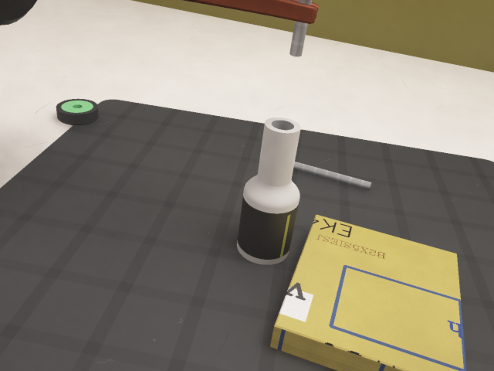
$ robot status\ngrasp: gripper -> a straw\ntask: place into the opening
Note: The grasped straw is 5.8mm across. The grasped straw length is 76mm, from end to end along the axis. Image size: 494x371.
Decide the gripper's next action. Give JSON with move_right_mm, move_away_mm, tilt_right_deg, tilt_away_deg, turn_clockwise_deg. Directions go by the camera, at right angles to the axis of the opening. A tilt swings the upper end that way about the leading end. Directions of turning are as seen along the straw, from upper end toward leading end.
{"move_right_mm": -0.7, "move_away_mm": -3.9, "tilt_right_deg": -1, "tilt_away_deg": 8, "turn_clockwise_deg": 0}

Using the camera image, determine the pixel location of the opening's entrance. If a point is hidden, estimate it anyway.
[282, 124]

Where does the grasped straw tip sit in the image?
[295, 54]

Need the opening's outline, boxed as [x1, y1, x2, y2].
[271, 120, 294, 130]

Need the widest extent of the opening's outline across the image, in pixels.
23 px

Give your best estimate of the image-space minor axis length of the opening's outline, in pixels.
9 px

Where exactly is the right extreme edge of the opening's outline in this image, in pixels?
[294, 126]

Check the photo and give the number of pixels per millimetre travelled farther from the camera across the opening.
0.8

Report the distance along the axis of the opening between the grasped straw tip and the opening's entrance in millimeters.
35 mm

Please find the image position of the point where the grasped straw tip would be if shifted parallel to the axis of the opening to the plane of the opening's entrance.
[284, 122]

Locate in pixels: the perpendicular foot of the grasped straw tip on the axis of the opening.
[293, 56]
